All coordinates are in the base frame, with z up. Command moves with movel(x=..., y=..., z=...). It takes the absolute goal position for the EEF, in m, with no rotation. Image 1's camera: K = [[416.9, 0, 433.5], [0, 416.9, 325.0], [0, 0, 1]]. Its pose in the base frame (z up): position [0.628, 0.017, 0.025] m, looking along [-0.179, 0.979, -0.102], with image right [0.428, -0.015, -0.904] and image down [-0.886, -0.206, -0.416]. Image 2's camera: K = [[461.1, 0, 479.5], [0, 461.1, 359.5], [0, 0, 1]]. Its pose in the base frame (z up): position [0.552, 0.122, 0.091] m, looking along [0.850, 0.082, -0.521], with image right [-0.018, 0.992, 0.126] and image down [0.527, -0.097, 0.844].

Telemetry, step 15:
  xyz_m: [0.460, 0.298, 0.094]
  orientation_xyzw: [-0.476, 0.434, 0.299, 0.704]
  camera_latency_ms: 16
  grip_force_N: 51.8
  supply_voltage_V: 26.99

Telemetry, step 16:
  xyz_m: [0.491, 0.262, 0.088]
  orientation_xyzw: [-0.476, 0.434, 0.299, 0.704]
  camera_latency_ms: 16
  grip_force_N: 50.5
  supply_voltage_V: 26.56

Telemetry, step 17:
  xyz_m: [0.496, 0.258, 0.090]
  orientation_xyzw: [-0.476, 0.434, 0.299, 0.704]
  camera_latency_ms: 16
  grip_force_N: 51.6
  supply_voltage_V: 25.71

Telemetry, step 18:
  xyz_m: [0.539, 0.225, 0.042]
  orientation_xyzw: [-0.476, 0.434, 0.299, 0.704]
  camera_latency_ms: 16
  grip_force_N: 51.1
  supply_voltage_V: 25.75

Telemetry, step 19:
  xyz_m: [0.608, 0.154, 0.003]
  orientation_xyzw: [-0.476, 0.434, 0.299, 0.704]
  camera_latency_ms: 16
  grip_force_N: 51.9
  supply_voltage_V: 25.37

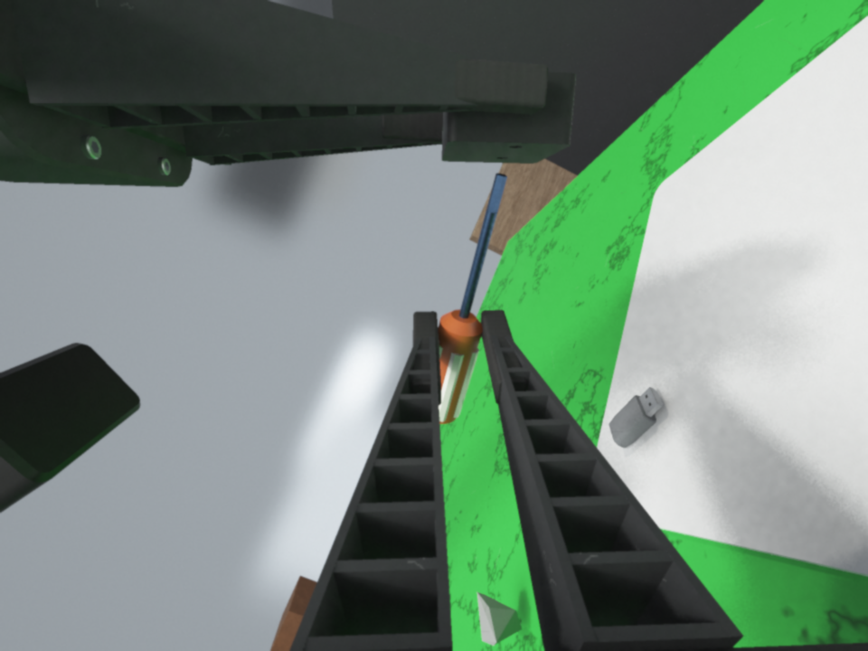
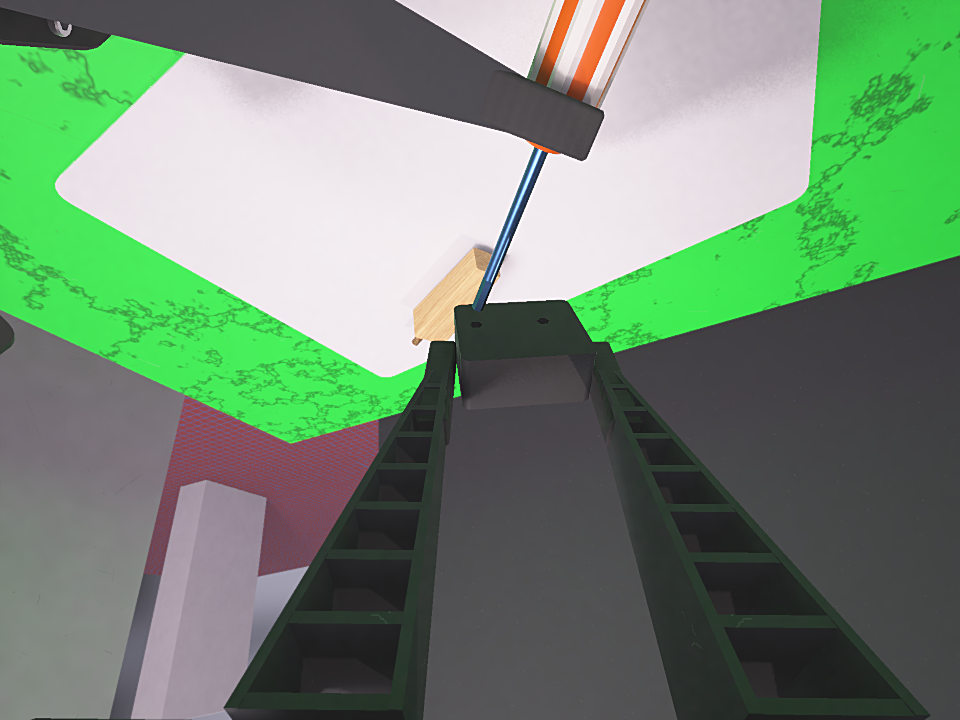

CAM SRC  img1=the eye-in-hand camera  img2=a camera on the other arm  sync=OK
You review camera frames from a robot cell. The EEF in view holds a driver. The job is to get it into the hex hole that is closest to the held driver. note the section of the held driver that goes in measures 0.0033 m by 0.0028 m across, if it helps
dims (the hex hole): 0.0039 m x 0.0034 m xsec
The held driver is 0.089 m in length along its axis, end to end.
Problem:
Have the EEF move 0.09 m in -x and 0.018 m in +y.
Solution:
movel(x=0.518, y=0.172, z=0.003)
